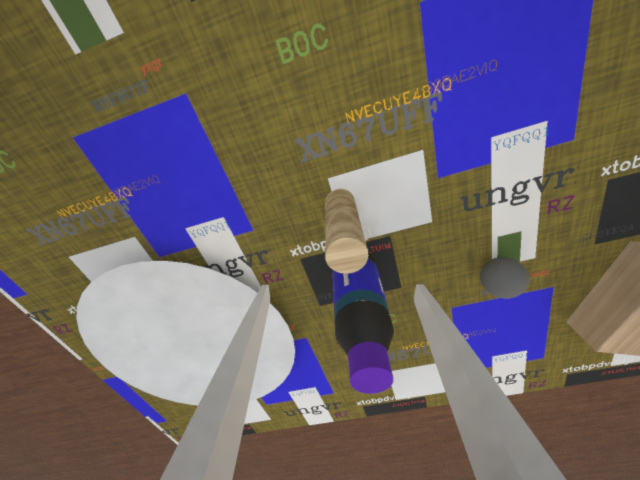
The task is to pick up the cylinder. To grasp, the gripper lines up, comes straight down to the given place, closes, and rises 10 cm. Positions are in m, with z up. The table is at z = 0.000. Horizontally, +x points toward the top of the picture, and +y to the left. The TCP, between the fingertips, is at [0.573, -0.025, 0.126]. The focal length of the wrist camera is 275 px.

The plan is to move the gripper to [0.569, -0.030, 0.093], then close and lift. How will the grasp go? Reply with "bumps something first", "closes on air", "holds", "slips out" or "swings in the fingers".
closes on air

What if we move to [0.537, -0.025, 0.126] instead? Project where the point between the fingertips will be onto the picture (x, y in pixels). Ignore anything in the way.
[339, 338]

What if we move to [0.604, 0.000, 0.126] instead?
[289, 238]
